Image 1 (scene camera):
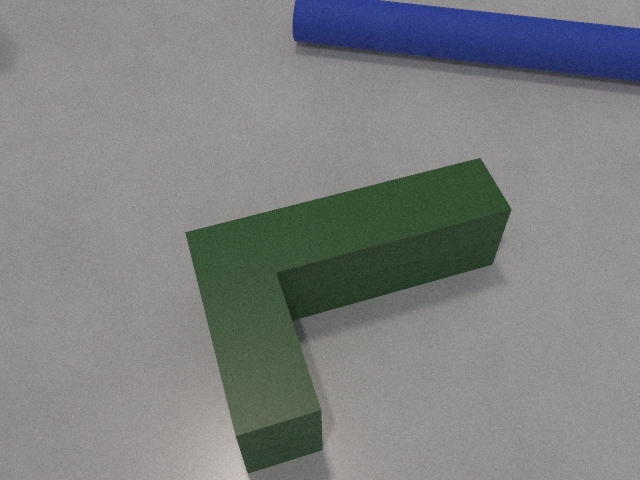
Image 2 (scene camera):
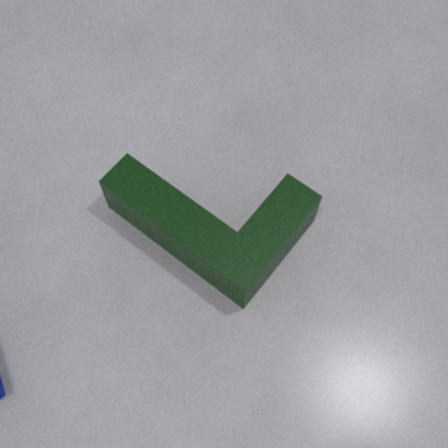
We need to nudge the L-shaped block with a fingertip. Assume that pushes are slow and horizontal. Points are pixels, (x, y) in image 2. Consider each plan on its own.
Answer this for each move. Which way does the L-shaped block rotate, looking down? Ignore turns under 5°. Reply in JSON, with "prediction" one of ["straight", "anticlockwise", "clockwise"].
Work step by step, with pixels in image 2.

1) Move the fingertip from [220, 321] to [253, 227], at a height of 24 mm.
Center of mass: [213, 229]
Looking along the push, its line passes 22 mm right of the center of mass.
Pushing on the right turns it counterclockwise.
Answer: {"prediction": "anticlockwise"}

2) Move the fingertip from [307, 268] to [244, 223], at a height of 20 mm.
Center of mass: [213, 229]
Looking along the push, its line passes 13 mm right of the center of mass.
Pushing on the right turns it counterclockwise.
Answer: {"prediction": "anticlockwise"}

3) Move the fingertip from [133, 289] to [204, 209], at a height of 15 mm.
Center of mass: [213, 229]
Looking along the push, its line passes 13 mm left of the center of mass.
Pushing on the left turns it clockwise.
Answer: {"prediction": "clockwise"}

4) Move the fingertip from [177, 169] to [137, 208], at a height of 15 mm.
Center of mass: [213, 229]
Looking along the push, its line passes 44 mm right of the center of mass.
Pushing on the right turns it counterclockwise.
Answer: {"prediction": "anticlockwise"}

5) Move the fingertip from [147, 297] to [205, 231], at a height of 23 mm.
Center of mass: [213, 229]
Looking along the push, its line passes 1 mm left of the center of mass.
That leaves almost no lever to turn it.
Answer: {"prediction": "straight"}
